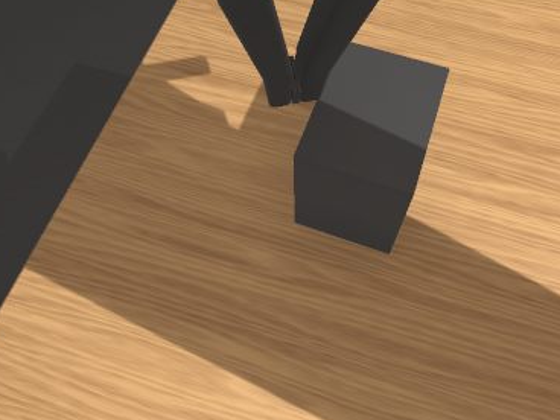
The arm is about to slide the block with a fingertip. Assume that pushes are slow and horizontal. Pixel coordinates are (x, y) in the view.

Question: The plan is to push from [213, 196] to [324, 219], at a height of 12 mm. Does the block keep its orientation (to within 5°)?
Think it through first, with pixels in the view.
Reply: In the view, it goes mostly right.
The center of mass is at [366, 151]. Projected to the push's height, it's at [362, 173].
The push's line passes below the center of mass.
Pushing right, below the center of mass, turns it counterclockwise.
Answer: No.
